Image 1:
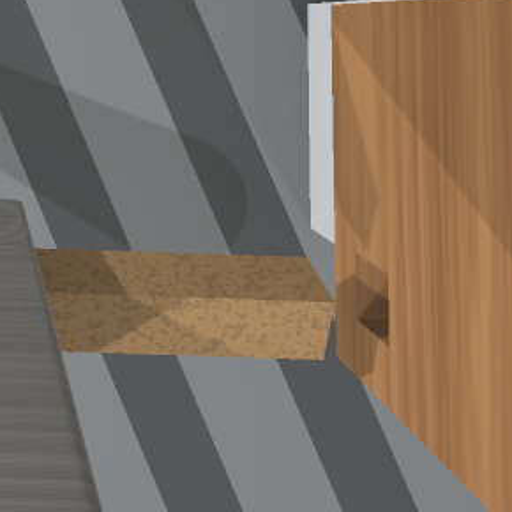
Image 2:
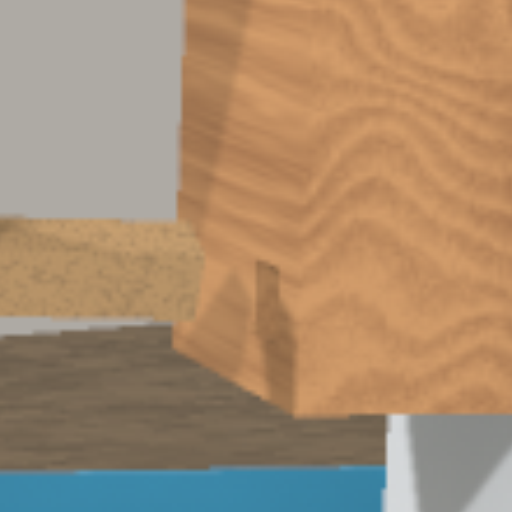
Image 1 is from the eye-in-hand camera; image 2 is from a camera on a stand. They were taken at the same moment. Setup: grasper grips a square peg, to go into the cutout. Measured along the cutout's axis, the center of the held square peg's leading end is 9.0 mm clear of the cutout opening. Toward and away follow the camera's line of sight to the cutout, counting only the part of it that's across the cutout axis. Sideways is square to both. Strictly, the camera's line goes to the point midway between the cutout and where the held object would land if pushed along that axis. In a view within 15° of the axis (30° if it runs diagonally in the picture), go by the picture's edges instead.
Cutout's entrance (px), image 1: [371, 297]
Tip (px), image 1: [315, 307]
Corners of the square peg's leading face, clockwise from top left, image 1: [307, 257], [334, 302], [323, 359], [297, 311]
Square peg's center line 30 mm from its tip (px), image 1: [81, 299]
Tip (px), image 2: [192, 271]
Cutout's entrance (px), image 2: [266, 302]
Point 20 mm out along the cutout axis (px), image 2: [99, 303]
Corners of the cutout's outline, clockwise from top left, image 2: [257, 258], [279, 269], [276, 346], [254, 334]
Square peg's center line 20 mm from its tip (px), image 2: [23, 267]
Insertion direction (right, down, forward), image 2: [0.99, -0.01, 0.10]
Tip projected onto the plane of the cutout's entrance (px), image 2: [267, 270]
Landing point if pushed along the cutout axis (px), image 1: [385, 308]

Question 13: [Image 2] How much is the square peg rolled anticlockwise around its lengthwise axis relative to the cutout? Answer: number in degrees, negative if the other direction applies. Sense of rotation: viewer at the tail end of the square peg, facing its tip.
-20

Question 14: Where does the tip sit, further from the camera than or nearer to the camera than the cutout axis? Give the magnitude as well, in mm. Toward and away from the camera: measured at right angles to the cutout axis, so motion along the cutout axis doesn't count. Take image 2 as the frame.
Nearer, 0.5 mm

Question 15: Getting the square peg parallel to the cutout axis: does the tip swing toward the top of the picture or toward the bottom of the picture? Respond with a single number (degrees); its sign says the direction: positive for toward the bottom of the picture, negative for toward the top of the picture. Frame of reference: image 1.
-1
